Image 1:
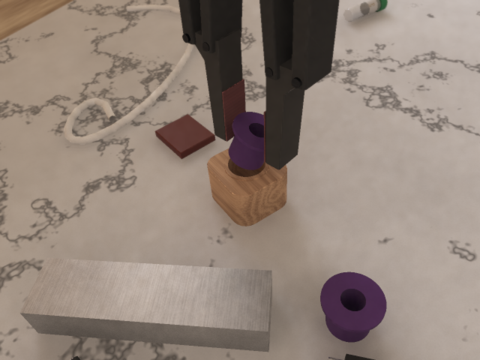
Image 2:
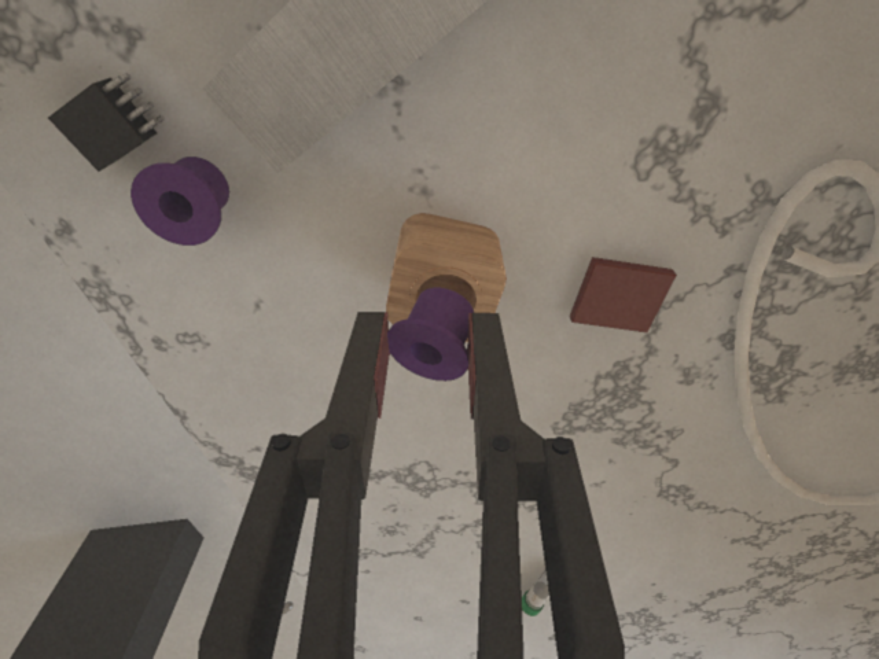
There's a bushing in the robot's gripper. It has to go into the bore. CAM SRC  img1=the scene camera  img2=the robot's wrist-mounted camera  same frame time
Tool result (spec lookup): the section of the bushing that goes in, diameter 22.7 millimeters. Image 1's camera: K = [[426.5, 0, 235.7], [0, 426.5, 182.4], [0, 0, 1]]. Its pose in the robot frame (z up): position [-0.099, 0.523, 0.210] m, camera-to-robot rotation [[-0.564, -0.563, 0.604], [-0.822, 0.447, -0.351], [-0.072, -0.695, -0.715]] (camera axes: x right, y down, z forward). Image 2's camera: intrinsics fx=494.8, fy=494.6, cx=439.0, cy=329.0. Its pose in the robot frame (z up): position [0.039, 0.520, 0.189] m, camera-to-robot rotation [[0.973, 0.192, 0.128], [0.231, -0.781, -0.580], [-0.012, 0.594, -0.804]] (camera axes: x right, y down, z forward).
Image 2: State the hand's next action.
Tilt the bushing's rear end 19° right and 13° towards the camera, pivoting on its leading end. Then slide it straight in.
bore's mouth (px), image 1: [246, 163]
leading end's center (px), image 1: [246, 155]
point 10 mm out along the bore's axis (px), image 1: [245, 151]
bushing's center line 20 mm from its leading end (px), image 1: [257, 132]
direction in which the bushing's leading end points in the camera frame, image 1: [-0.32, 0.63, 0.71]
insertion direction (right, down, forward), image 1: [0.07, 0.69, 0.72]
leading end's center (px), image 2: [445, 310]
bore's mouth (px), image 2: [445, 300]
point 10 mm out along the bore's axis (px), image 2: [445, 315]
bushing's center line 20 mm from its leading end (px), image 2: [427, 350]
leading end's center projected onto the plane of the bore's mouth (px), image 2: [445, 300]
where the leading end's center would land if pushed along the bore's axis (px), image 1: [246, 163]
